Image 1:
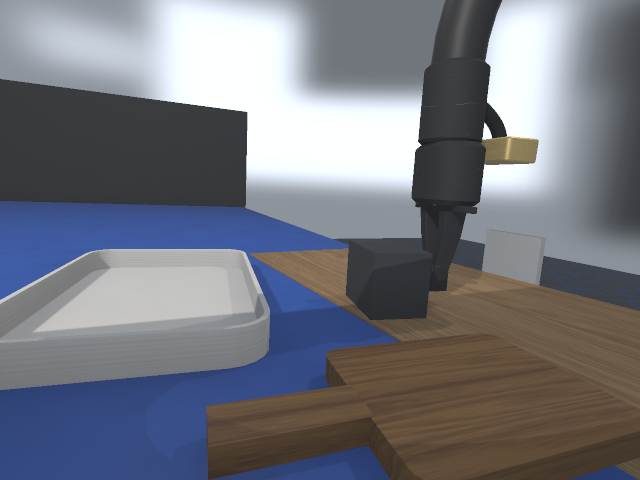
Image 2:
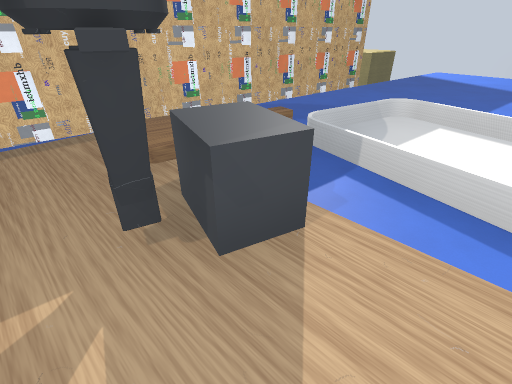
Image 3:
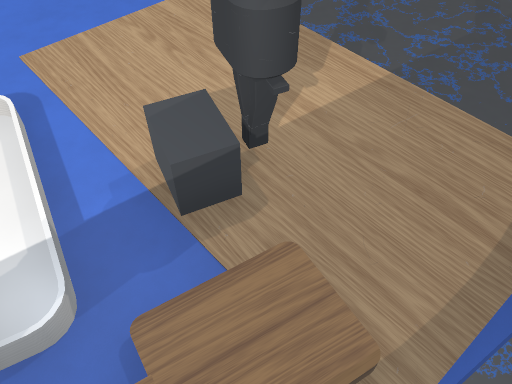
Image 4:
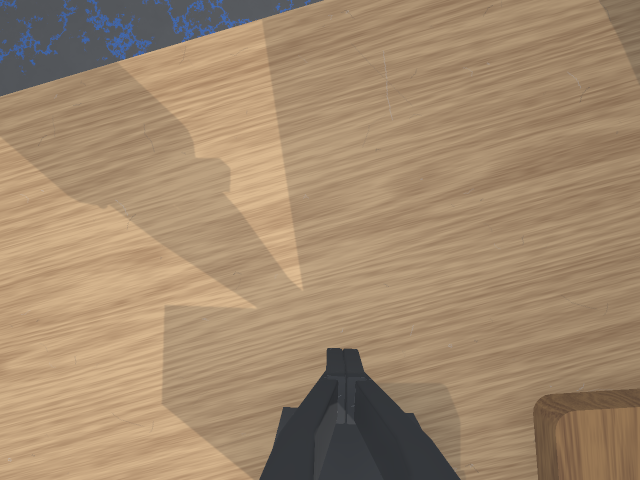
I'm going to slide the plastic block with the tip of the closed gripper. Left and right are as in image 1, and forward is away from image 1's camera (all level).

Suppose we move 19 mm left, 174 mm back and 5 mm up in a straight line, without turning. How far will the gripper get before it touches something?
All the way
